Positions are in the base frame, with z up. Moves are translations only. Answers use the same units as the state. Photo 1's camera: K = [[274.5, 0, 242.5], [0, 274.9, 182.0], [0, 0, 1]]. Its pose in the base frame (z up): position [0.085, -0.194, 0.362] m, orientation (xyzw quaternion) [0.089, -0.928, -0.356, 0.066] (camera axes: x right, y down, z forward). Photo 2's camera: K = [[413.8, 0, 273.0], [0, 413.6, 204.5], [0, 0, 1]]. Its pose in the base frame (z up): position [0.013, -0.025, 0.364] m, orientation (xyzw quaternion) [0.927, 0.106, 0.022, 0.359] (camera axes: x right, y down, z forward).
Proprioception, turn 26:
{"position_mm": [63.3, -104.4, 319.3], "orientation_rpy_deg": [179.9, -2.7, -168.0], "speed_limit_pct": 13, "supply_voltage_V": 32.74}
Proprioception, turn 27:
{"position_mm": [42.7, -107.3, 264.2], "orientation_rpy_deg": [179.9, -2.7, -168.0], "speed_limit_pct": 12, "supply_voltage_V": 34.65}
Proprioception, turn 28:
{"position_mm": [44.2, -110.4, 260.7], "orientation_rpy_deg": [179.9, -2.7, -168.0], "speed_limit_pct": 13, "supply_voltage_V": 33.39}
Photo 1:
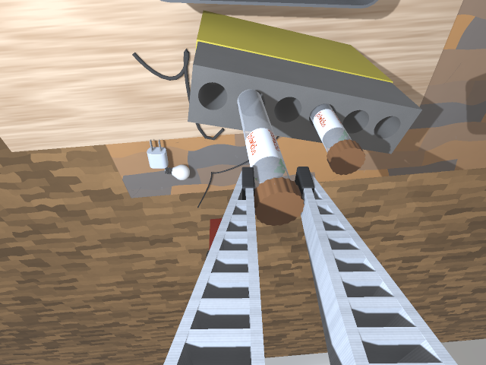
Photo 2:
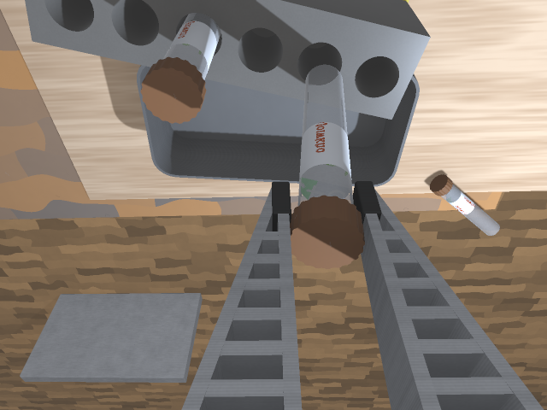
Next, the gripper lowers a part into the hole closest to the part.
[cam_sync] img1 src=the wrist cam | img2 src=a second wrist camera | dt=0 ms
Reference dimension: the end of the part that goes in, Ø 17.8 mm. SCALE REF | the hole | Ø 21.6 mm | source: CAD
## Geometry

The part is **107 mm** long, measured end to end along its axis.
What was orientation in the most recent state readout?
[179.9, -2.7, -168.0]

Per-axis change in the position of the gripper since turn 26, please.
[-19.1, -6.0, -58.6]

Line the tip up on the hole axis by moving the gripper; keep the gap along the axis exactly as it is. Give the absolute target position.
[40.9, -105.4, 260.7]

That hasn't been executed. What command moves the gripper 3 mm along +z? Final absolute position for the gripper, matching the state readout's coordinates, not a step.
[44.2, -110.4, 263.7]
